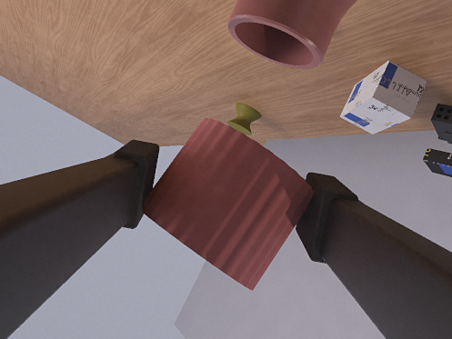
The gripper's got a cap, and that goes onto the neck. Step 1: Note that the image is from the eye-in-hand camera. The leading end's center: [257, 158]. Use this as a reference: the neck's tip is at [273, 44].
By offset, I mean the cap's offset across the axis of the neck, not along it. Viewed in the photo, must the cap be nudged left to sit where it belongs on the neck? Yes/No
Yes

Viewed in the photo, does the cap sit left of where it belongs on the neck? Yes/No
No

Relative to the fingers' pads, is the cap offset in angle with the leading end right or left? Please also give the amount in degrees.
Right, 25 deg

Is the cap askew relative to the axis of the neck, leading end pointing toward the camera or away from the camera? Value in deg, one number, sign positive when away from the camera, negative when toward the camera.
1

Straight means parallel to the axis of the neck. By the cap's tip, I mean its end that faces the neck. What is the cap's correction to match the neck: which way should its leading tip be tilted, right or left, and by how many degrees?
Left, 12 degrees

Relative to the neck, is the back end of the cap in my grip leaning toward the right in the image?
No

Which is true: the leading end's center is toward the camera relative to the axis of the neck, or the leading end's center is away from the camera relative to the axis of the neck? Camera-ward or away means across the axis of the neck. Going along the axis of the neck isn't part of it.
Toward

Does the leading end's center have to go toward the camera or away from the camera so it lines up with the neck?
Away

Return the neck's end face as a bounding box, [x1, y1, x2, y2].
[228, 18, 320, 68]

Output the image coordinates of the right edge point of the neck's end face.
[319, 63]

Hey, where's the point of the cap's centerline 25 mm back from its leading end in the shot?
[202, 238]

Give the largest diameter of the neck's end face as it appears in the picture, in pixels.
99 px

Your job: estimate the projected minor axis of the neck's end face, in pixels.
36 px

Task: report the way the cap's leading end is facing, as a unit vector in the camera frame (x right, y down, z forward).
[0.57, -0.80, 0.18]

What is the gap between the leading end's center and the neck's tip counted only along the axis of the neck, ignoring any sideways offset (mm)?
32.8 mm

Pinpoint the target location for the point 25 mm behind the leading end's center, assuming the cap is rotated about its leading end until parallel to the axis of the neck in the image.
[219, 248]

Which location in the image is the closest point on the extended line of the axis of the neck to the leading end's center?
[227, 149]

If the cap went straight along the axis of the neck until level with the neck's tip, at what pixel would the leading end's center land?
[303, 48]
